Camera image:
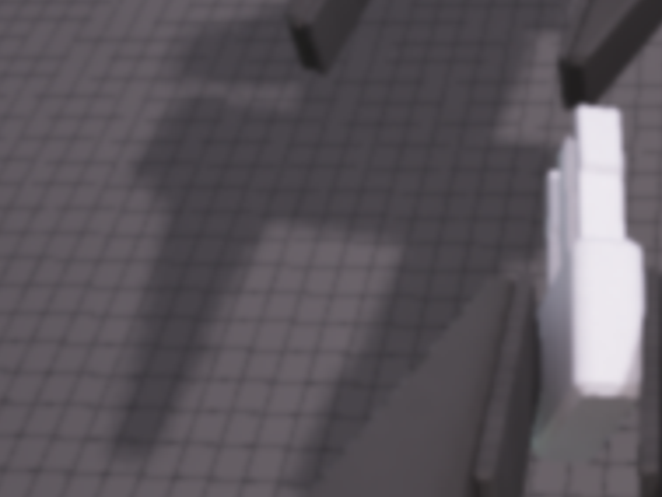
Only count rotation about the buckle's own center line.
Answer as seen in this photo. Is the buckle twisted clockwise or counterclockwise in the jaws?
Clockwise
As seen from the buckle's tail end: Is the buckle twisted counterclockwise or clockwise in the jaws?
Clockwise
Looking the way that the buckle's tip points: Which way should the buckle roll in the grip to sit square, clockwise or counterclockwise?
Counterclockwise
